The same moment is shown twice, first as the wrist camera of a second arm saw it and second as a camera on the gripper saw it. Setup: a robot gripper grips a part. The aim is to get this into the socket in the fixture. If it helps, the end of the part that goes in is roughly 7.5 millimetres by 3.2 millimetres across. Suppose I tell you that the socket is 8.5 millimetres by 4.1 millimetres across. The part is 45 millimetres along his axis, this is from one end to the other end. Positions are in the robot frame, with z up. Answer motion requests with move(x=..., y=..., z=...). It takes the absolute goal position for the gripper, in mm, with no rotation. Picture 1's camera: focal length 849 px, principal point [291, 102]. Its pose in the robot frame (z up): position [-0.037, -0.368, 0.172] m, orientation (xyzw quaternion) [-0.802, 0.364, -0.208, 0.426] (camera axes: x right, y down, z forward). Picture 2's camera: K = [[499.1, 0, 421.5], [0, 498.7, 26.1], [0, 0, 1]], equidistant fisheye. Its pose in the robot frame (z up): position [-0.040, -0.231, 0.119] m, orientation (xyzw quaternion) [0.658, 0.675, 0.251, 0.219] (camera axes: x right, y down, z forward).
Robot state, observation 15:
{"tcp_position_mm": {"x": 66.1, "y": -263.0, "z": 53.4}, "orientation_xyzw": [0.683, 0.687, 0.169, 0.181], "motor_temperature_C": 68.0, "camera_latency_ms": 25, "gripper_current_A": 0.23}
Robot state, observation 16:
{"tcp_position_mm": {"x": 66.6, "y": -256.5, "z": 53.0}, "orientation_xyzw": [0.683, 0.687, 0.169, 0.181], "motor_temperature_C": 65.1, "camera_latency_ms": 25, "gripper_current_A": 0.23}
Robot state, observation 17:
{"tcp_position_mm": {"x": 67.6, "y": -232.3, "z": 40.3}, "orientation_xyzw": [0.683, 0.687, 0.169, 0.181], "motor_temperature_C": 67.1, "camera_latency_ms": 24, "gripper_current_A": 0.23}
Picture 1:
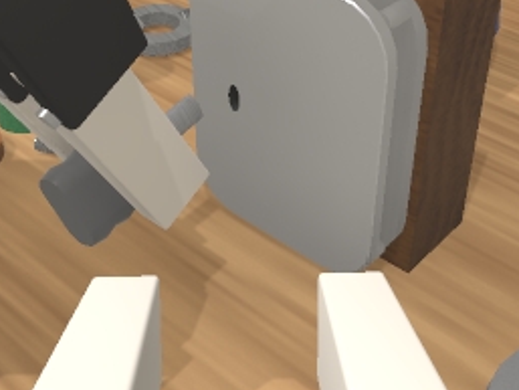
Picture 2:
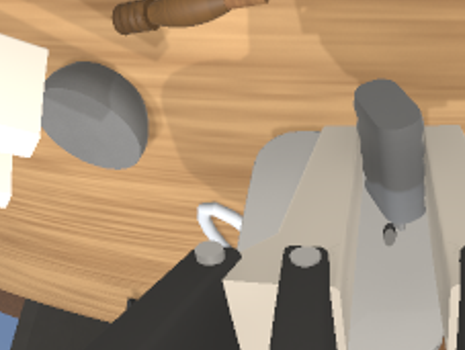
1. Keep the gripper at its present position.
move(x=67.6, y=-232.3, z=40.3)

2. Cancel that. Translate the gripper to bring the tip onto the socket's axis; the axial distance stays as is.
move(x=67.6, y=-234.8, z=38.0)

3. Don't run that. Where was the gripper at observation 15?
{"x": 66.1, "y": -263.0, "z": 53.4}
